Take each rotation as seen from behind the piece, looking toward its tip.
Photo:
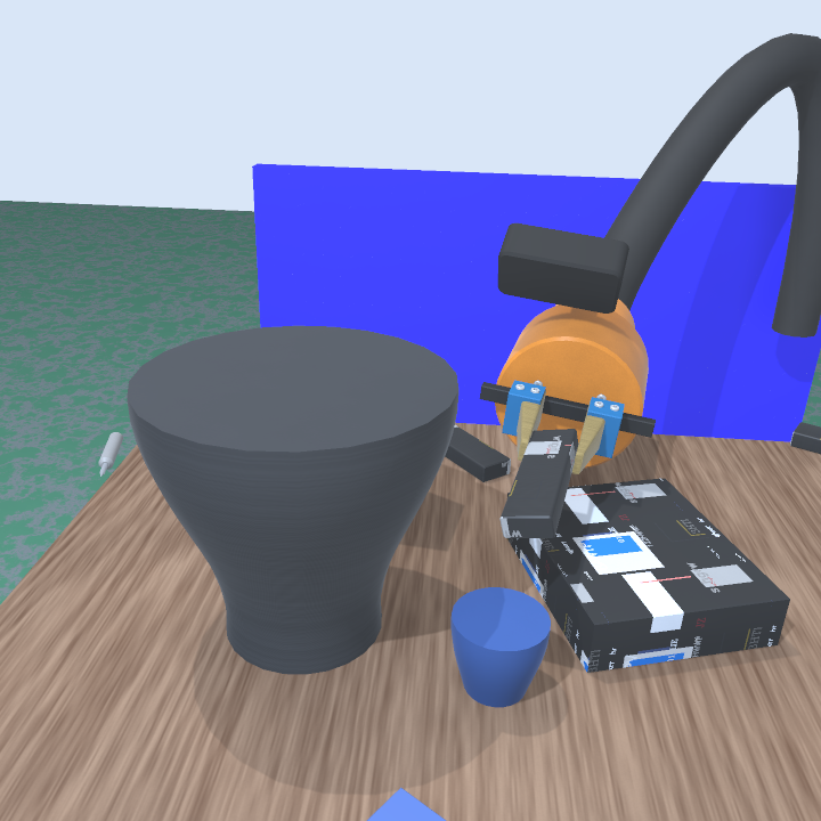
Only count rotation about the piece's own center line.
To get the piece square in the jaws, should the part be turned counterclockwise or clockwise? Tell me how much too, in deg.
17.7 degrees counterclockwise
